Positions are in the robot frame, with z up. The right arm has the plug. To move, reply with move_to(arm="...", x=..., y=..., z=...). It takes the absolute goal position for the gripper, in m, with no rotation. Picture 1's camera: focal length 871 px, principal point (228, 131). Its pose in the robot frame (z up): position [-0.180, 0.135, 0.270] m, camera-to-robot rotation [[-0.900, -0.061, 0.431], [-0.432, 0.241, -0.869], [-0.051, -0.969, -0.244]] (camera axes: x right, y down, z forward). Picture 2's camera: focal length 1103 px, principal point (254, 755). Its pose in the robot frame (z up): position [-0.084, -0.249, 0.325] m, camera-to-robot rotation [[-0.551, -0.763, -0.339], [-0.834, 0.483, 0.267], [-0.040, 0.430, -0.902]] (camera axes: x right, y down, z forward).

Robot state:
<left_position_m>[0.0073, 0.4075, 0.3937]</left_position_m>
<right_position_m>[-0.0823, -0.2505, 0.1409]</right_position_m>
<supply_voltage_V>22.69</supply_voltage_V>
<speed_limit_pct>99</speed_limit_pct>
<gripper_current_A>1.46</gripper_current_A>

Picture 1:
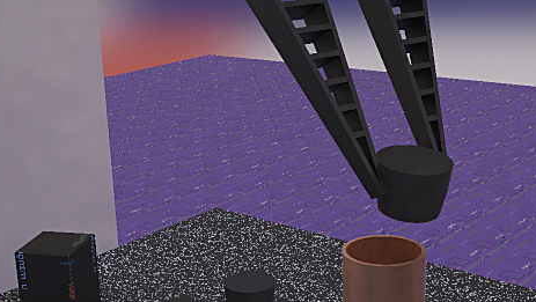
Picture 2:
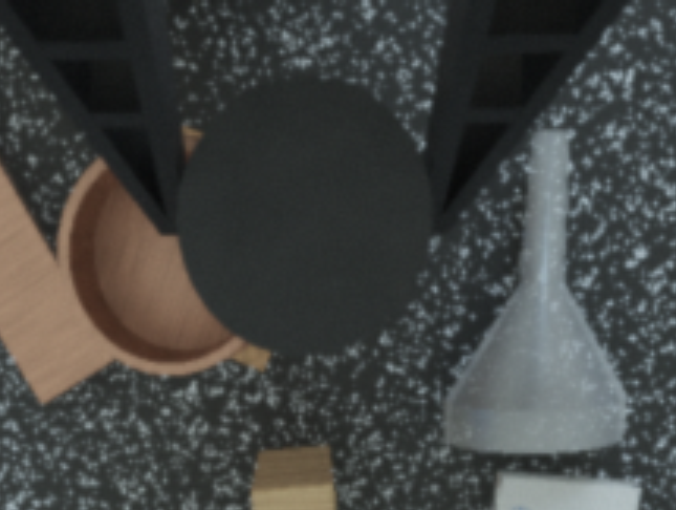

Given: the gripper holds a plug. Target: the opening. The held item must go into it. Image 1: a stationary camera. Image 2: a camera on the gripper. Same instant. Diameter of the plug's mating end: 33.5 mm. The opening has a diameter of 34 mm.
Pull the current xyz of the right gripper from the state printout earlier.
[-0.0823, -0.2505, 0.1409]
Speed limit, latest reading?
99%
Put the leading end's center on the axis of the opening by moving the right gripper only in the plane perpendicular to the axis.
move_to(arm="right", x=-0.0771, y=-0.2261, z=0.1409)
